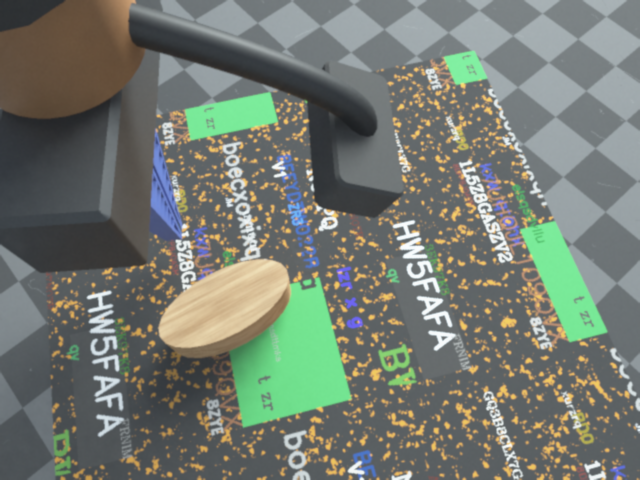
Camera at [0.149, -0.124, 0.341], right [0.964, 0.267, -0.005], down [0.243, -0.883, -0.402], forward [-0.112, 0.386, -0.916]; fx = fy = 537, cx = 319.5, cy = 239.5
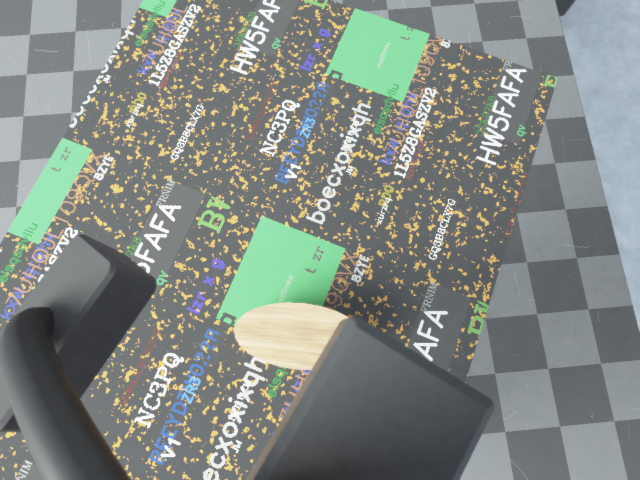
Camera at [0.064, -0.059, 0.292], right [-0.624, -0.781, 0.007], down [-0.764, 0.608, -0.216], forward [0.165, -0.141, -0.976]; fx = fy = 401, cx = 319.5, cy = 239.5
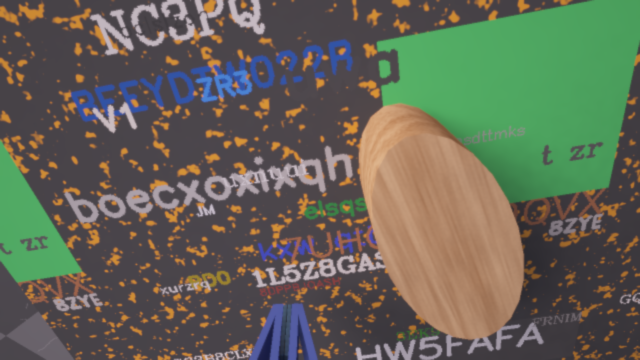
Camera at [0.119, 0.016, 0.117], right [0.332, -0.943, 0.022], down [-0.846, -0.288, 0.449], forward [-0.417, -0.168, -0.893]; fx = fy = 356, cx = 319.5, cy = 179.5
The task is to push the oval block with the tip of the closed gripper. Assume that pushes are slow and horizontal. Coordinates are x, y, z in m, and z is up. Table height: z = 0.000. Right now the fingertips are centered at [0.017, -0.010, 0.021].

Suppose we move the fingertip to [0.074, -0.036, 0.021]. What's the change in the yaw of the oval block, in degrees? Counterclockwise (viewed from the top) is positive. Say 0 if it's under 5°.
-33

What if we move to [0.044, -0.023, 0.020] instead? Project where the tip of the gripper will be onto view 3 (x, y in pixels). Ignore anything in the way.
[347, 267]

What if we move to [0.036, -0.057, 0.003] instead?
[412, 274]

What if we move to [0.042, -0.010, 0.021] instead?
[309, 264]

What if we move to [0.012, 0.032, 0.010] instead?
[183, 276]

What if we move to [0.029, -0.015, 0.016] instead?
[313, 283]
